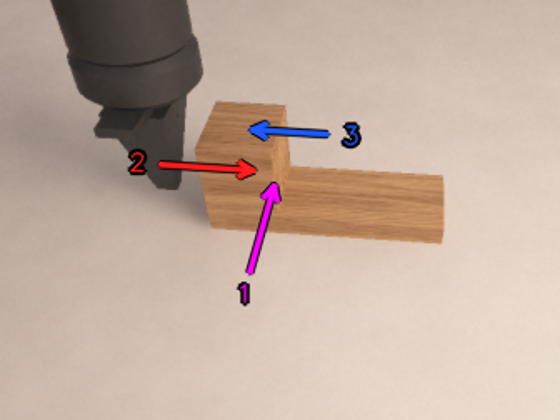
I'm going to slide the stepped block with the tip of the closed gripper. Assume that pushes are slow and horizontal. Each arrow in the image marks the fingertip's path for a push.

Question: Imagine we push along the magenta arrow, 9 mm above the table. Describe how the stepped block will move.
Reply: It slides, and turns clockwise by about 25° (seen from above).
